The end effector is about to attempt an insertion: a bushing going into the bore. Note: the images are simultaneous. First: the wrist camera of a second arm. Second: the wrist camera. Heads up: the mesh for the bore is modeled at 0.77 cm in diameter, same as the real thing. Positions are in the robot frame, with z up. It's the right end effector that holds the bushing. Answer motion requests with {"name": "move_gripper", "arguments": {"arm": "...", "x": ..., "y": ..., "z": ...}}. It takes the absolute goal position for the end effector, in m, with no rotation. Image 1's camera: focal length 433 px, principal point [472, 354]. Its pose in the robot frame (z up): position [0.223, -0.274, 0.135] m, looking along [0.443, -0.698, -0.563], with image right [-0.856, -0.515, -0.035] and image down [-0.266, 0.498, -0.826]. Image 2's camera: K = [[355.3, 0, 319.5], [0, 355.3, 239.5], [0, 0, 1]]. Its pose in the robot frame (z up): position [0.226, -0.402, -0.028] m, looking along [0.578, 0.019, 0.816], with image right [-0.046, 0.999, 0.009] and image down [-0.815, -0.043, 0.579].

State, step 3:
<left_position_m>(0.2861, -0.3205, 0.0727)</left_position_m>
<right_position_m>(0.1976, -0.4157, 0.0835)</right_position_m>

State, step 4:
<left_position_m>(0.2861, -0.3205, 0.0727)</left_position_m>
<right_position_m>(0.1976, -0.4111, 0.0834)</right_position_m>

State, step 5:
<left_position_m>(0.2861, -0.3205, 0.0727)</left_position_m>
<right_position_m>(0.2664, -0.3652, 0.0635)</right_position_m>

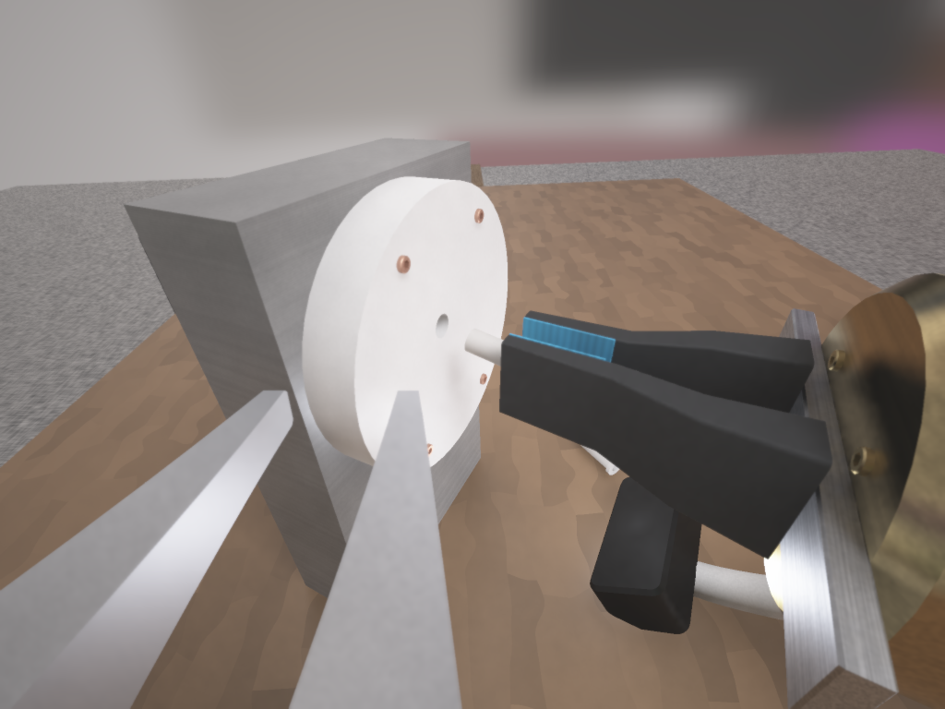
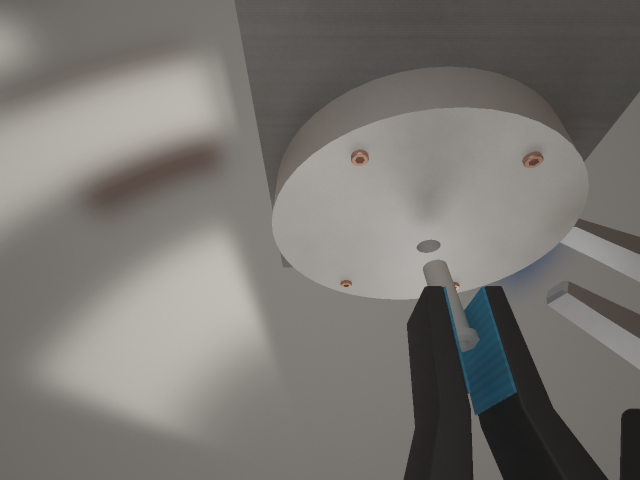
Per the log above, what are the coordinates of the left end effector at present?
(0.2861, -0.3205, 0.0727)

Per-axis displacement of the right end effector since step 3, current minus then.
(0.0688, 0.0505, -0.0200)
